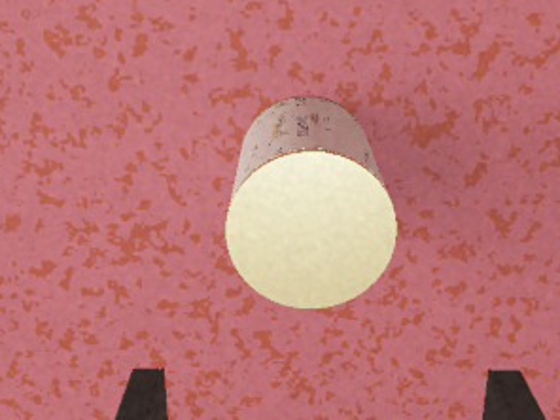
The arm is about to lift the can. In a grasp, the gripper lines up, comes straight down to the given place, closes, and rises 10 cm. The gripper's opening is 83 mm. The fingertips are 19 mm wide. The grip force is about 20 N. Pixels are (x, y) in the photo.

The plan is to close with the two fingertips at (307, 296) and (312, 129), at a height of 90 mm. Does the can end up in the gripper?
Yes.
